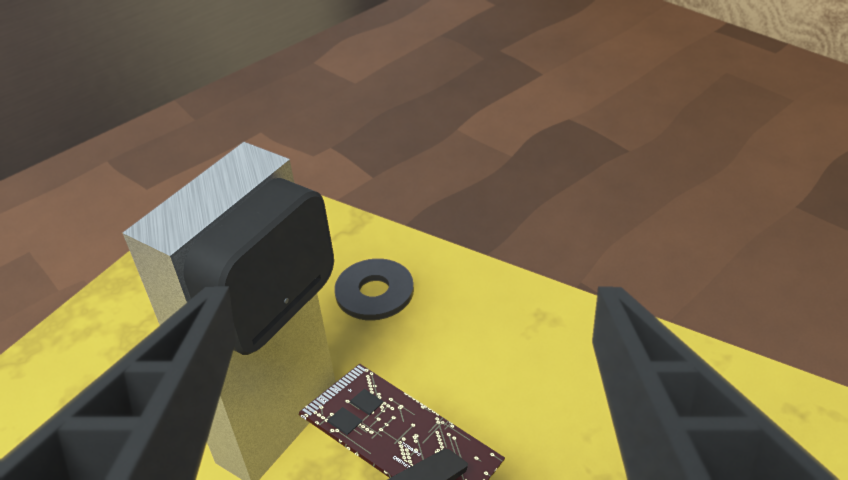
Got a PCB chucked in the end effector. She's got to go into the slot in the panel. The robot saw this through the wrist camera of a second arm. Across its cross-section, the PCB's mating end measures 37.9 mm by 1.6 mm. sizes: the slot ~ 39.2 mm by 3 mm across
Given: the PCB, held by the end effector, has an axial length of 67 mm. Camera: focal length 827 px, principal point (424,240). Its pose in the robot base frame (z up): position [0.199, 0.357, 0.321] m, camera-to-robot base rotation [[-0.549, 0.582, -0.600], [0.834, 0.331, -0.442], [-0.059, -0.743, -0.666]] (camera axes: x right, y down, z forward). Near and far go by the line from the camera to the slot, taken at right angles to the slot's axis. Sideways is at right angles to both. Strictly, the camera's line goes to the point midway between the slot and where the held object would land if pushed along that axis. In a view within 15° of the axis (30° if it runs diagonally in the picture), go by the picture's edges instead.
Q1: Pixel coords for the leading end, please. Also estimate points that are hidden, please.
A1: (330,387)

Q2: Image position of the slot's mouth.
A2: (288,308)

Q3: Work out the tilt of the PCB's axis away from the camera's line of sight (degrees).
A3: 71 deg

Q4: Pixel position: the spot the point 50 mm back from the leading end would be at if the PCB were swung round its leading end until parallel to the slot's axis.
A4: (443,446)

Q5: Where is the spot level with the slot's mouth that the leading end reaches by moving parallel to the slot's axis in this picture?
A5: (281,362)

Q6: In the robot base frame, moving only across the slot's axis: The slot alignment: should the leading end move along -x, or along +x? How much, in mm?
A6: -x, 10 mm

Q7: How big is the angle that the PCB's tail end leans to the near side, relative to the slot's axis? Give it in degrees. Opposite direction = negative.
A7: -8

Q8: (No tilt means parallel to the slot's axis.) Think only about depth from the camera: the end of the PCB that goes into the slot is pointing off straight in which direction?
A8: Toward the camera

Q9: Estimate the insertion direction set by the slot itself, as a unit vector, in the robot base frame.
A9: [0.00, -1.00, 0.00]

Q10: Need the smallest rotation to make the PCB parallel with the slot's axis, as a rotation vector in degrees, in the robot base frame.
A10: [10, 0, 1]

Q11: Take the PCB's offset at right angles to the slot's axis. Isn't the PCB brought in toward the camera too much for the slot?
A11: No

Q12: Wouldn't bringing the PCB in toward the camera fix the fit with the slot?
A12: Yes

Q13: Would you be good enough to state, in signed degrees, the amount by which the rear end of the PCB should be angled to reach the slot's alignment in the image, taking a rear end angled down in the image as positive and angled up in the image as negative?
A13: -6°

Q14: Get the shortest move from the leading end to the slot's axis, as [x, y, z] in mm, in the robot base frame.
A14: [-9.5, 0.0, 21.3]

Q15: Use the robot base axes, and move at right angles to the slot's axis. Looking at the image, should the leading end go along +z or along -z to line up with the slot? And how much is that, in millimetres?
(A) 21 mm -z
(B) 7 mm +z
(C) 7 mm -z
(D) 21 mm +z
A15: D

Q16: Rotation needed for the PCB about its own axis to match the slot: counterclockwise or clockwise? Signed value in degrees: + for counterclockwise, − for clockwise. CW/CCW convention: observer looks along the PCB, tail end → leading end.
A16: 19

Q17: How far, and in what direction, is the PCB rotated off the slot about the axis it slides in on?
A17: 19 degrees clockwise
